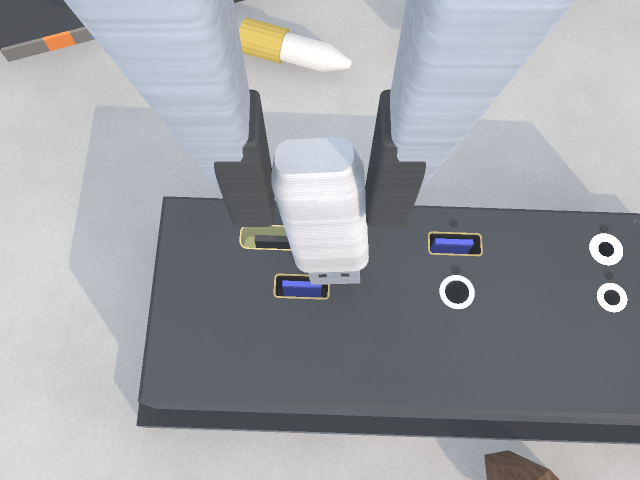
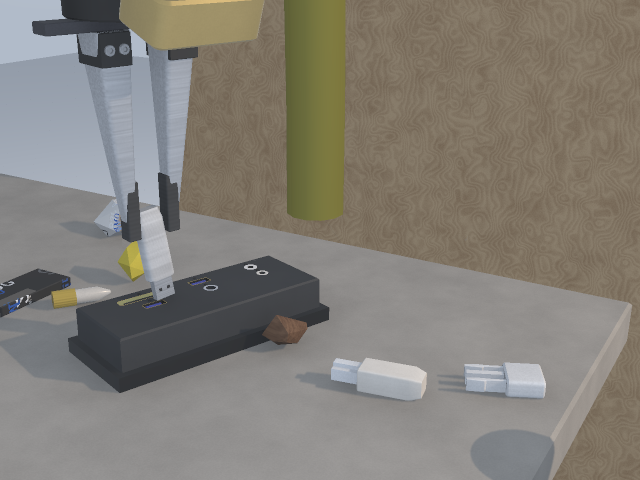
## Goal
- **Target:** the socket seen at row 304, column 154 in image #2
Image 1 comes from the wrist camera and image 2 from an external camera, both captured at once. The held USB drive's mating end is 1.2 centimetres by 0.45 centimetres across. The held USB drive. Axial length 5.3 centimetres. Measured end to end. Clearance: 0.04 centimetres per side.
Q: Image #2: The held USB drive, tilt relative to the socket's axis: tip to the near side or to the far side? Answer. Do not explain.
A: Near side
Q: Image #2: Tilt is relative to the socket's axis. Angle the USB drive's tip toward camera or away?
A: away
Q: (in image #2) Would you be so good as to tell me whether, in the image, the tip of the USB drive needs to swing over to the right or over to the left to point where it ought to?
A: It needs to swing 9° over to the left.
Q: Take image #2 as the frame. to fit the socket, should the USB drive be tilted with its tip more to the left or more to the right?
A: left
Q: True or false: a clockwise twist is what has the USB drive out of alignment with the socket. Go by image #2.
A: False
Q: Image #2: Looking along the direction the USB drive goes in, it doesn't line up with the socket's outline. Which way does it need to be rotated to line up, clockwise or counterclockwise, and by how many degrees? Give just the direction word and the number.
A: clockwise 2
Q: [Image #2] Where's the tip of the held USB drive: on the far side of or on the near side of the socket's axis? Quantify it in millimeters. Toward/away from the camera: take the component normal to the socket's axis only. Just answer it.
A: 6.2 mm to the far side
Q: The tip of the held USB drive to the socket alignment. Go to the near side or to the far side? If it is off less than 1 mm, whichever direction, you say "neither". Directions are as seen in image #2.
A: Near side
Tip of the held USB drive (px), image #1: [335, 275]
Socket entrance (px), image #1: [301, 286]
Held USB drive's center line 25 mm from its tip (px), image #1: [327, 229]
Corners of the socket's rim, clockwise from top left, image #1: [276, 275], [328, 277], [327, 297], [275, 296]
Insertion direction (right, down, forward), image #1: [-0.02, 0.33, 0.94]
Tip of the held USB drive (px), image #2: [164, 296]
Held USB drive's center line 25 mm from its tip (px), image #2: [155, 255]
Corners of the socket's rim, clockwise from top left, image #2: [142, 305], [161, 299], [166, 302], [146, 308]
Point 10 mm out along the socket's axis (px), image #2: [153, 287]
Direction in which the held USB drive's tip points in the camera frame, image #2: [0.14, 0.94, 0.32]
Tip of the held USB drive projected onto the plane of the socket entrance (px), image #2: [164, 299]
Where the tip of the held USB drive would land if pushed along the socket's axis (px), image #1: [335, 277]
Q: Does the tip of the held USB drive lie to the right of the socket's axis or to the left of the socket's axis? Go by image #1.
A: Right
